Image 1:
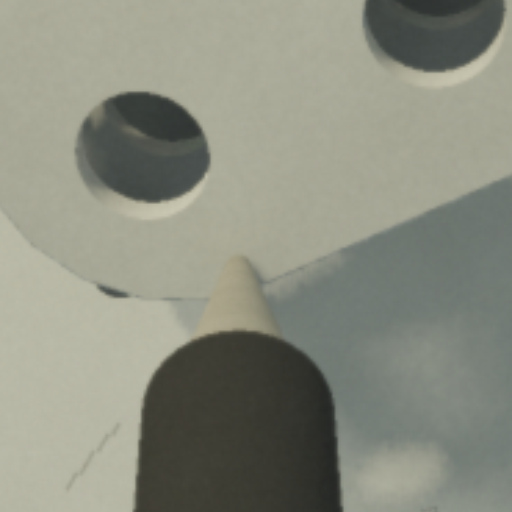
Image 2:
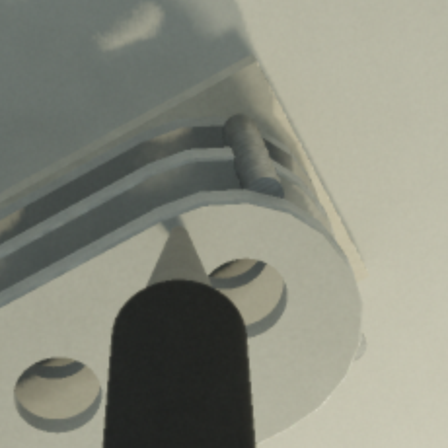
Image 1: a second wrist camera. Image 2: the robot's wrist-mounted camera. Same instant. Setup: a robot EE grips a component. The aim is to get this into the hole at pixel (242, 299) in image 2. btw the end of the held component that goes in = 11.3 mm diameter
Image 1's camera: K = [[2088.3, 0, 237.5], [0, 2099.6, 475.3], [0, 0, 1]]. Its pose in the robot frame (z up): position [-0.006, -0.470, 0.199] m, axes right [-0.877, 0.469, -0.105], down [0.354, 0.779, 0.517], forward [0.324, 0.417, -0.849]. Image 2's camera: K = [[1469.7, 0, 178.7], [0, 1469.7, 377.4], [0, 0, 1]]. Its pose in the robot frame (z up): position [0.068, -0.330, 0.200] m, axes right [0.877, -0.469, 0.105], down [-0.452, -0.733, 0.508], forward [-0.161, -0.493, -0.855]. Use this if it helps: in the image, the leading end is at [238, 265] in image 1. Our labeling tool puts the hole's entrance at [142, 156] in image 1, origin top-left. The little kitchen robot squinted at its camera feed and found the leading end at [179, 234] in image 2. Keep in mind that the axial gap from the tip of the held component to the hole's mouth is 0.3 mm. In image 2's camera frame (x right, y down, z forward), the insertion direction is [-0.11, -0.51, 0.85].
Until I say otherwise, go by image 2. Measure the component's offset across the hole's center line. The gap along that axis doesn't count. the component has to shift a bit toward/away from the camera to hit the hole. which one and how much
away, 12 mm

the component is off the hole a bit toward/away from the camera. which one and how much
toward, 12 mm

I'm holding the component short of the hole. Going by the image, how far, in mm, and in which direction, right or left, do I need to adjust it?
6 mm, right

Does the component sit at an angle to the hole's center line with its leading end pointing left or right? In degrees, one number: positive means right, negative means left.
+6

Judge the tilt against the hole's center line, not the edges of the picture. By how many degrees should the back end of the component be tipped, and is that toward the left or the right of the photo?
6°, toward the right.
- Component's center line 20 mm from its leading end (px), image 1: [238, 373]
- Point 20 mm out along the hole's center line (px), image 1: [105, 256]
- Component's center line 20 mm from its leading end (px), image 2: [179, 310]
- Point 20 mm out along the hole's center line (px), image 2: [266, 377]
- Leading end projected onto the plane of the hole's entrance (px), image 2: [178, 233]
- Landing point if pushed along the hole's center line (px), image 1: [238, 264]
